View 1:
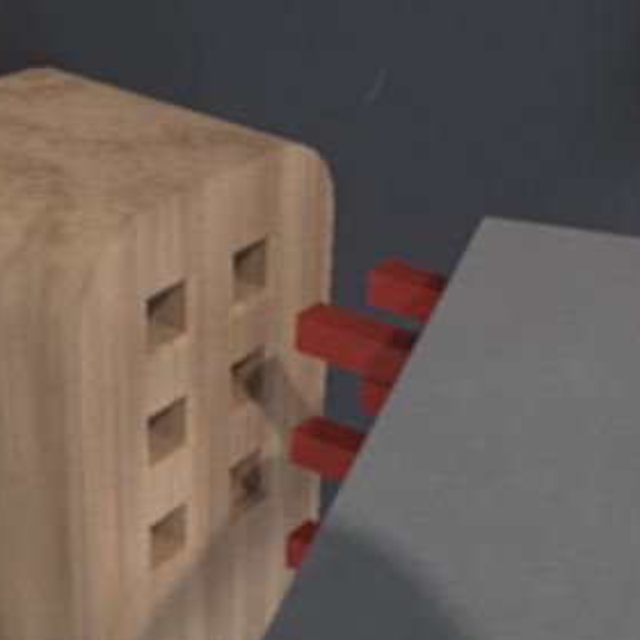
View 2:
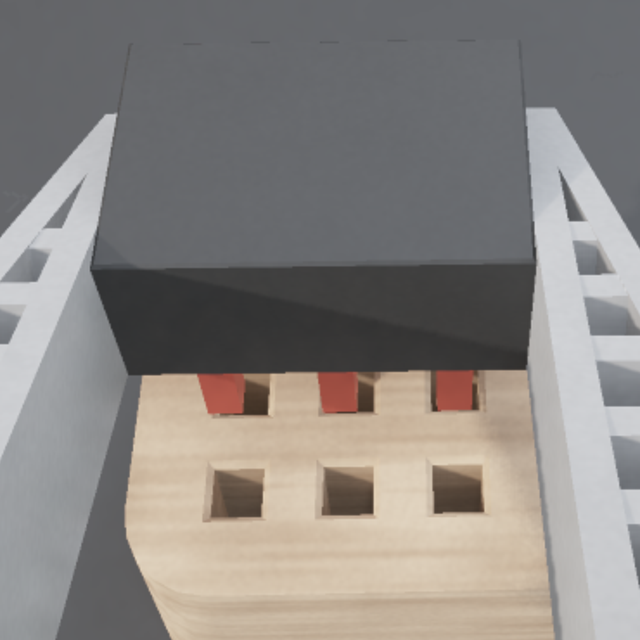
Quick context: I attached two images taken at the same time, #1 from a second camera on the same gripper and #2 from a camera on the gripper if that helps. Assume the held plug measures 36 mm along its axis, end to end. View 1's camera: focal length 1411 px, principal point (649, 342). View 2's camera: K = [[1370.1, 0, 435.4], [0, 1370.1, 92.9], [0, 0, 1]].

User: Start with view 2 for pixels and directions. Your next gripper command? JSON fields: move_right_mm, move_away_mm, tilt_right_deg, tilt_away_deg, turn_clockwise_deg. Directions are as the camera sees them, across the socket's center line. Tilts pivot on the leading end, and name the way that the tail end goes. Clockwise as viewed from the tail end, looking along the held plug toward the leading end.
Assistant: {"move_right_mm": -0.4, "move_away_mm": -5.7, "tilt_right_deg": 0, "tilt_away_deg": 0, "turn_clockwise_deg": 0}
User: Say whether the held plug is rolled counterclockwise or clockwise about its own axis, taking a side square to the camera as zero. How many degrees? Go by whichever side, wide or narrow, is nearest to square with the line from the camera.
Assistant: Clockwise, 7°
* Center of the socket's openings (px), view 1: (214, 407)
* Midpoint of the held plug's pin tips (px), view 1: (337, 411)
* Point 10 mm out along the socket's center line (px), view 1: (302, 440)
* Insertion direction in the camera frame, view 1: [-0.92, -0.30, 0.27]
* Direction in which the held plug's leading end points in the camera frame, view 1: [-0.92, -0.30, 0.27]
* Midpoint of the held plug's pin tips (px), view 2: (342, 346)
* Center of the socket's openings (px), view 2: (348, 436)
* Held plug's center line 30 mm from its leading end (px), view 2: (323, 182)
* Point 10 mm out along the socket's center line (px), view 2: (343, 394)
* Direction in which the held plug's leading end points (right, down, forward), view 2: [0.00, 0.64, 0.77]
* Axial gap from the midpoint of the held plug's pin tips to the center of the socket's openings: 10 mm
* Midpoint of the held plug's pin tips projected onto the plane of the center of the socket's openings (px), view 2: (347, 390)
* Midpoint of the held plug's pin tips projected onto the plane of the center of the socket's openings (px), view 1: (251, 380)
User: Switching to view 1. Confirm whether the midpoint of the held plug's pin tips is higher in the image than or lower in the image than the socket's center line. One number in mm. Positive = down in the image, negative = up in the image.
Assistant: -4
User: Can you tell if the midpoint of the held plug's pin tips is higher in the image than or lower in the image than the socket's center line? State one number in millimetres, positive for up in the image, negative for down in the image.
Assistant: +4
